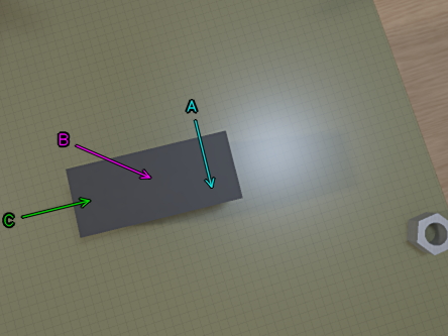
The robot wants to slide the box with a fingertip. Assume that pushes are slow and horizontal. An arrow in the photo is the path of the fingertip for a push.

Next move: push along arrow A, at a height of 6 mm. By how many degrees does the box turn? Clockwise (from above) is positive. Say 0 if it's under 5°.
30
